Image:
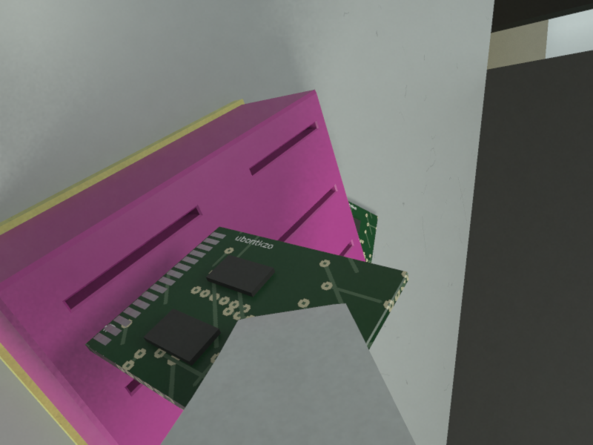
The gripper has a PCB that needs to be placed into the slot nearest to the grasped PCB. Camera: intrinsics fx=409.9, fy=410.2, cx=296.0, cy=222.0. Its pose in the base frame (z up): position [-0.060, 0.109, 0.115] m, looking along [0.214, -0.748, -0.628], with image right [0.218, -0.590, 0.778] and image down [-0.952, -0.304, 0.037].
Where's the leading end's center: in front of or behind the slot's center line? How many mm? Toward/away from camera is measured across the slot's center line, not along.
1 mm in front
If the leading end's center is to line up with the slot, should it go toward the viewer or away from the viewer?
away
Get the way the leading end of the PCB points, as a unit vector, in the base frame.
[0.10, 0.11, -0.99]
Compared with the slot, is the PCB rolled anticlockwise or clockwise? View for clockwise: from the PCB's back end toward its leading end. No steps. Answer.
anticlockwise
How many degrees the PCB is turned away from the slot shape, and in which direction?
2.9° counterclockwise
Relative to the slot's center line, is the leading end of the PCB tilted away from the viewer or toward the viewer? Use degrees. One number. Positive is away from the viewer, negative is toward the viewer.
-6.2
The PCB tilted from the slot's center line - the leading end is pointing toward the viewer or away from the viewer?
toward
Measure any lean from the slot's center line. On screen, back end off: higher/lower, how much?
Lower, 6.1°
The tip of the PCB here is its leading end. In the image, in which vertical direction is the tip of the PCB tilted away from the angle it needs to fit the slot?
Up
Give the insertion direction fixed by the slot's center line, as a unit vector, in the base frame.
[0.00, 0.00, -1.00]
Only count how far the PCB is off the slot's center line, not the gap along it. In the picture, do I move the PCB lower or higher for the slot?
Move it higher in the picture.
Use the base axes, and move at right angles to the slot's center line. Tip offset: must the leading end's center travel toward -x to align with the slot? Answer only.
no
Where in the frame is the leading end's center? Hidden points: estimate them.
(162, 280)
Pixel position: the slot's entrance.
(142, 252)
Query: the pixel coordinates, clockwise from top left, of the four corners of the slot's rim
(65, 301), (197, 207), (200, 214), (71, 309)
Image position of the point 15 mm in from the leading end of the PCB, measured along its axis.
(219, 302)
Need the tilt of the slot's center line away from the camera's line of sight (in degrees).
31.1
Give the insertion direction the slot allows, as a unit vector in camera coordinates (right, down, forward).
[-0.78, -0.04, 0.63]
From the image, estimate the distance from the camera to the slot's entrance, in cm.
8.9 cm
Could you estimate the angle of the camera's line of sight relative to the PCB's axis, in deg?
41.1
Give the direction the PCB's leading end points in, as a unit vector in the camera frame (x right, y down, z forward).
[-0.81, -0.17, 0.56]
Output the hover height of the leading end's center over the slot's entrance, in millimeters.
10
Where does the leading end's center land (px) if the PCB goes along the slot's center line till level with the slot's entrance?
(133, 274)
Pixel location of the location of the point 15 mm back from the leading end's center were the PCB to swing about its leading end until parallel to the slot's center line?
(215, 292)
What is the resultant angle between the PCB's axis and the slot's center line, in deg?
8.7
